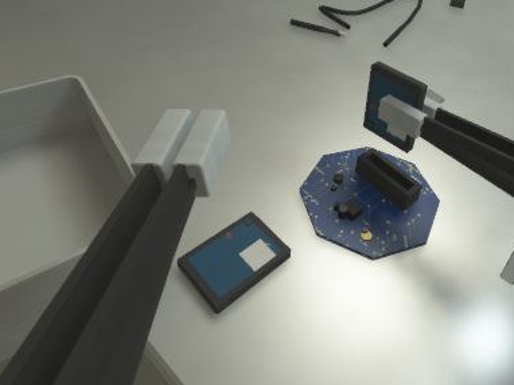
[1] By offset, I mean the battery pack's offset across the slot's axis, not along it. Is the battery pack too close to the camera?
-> No.
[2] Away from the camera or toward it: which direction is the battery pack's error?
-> Away from the camera.
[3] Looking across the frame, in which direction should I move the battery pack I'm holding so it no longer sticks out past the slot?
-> To the right.
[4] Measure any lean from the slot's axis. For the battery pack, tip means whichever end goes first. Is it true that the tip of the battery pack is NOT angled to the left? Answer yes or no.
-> yes
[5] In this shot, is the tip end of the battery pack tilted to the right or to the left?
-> It's tilted to the right.
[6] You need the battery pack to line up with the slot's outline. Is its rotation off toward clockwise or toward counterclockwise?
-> It's off toward counterclockwise.
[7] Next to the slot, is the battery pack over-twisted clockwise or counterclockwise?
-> counterclockwise
